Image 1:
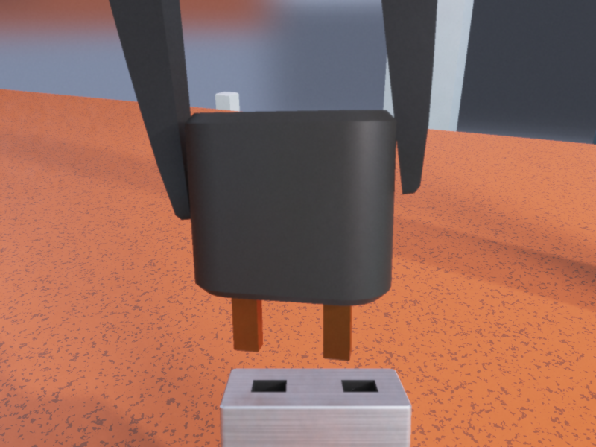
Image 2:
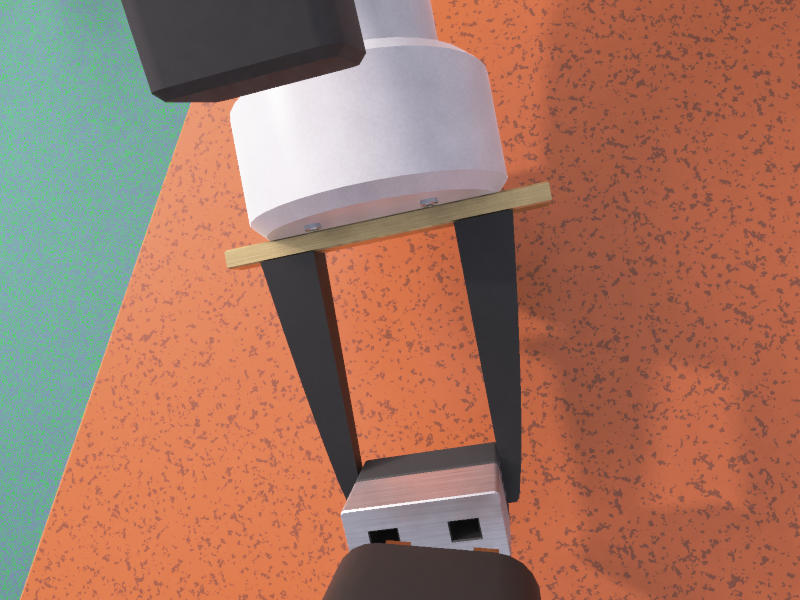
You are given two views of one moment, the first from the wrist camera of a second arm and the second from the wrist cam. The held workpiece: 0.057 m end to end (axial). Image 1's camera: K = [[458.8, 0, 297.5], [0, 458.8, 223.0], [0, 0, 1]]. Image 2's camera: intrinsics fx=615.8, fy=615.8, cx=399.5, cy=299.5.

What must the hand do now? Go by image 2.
Tilt the held workpiece's back end 4° away from the viewer, pivoting on its leading end. Turn it 12° anticlockwise, as seen from its back end. Move the held workpiece 5 mm to the left and 2 mm away from the viewer. Then push it straight in.

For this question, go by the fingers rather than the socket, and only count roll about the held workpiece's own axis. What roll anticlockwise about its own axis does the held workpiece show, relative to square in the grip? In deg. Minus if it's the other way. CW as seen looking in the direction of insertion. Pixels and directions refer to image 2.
0
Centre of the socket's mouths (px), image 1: [314, 385]
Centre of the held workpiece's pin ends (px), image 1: [292, 352]
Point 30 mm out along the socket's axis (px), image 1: [314, 266]
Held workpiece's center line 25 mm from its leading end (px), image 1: [290, 253]
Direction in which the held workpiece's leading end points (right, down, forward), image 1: [0.01, 0.98, 0.22]
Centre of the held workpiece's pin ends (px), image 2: [442, 551]
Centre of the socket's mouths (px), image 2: [424, 535]
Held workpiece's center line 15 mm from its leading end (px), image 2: [436, 583]
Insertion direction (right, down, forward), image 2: [0.14, -0.17, 0.98]
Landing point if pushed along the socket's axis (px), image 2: [444, 533]
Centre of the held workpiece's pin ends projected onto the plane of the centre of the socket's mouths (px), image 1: [292, 385]
